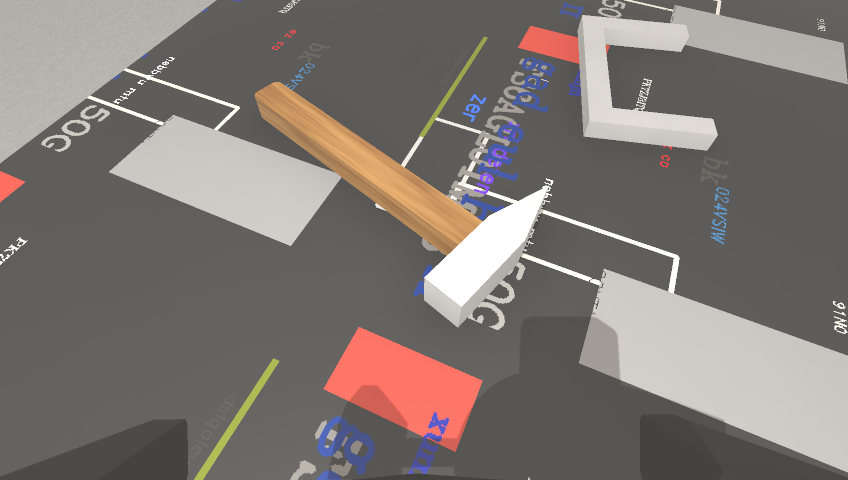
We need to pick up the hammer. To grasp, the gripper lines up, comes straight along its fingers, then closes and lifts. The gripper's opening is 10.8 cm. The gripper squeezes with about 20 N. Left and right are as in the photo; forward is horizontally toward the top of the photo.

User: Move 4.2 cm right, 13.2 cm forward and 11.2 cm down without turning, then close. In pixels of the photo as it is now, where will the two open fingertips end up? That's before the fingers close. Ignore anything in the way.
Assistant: [397, 248] and [579, 247]

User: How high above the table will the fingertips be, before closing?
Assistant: 2.8 cm

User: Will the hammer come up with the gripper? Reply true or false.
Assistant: false

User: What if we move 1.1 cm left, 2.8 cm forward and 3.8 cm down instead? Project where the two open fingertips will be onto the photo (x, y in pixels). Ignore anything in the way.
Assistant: [223, 382] and [543, 380]

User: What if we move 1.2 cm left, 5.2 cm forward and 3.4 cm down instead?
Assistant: [233, 313] and [534, 311]

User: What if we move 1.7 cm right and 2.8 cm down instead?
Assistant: [287, 469] and [661, 465]

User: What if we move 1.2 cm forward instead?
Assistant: [201, 398] and [627, 394]

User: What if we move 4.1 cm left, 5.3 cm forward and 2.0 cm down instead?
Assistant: [133, 289] and [456, 288]

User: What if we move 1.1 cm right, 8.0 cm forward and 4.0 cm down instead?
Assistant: [310, 256] and [577, 255]
